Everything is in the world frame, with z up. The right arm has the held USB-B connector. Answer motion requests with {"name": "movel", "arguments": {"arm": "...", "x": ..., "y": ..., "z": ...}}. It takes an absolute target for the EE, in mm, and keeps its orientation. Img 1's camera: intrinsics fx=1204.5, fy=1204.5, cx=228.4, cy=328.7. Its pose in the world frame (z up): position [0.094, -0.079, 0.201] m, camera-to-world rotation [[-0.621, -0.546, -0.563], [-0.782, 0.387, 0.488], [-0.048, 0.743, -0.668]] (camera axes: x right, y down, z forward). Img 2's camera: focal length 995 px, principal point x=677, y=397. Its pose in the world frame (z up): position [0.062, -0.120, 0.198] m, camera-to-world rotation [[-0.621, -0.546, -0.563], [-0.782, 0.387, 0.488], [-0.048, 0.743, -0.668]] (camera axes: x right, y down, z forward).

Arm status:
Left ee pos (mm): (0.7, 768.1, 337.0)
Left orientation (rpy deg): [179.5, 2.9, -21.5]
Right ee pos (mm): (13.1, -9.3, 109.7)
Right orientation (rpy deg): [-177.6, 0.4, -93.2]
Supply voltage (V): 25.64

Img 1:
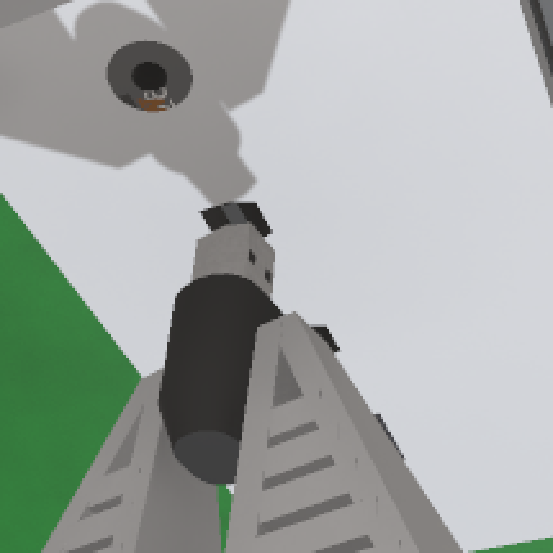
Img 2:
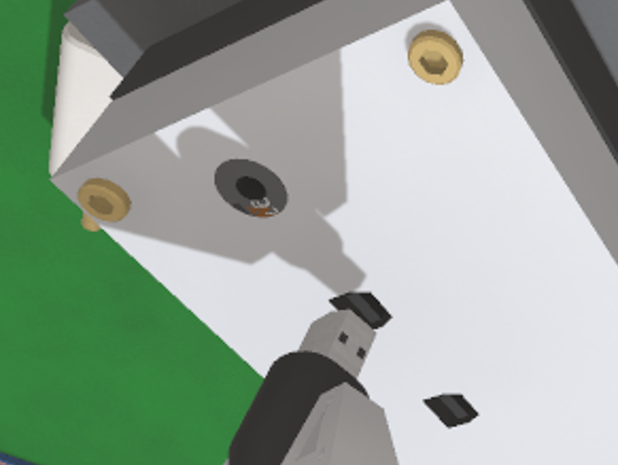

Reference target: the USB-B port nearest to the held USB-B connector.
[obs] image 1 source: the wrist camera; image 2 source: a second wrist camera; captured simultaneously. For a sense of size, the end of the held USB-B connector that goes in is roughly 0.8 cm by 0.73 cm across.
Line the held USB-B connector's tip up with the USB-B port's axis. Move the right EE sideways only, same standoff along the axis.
{"name": "movel", "arguments": {"arm": "right", "x": 10.8, "y": -6.9, "z": 109.7}}

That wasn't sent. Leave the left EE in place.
{"name": "movel", "arguments": {"arm": "left", "x": 0.7, "y": 768.1, "z": 337.0}}

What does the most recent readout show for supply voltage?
25.64 V
